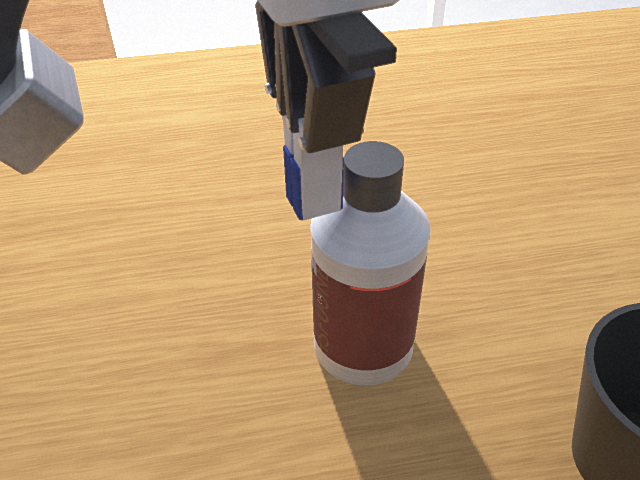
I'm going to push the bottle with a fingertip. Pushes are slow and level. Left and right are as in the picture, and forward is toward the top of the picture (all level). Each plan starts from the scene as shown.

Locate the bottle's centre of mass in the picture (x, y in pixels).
[367, 279]

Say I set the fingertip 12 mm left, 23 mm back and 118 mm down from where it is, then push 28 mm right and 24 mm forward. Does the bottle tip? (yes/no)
no

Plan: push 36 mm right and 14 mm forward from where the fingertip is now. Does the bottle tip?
Yes.
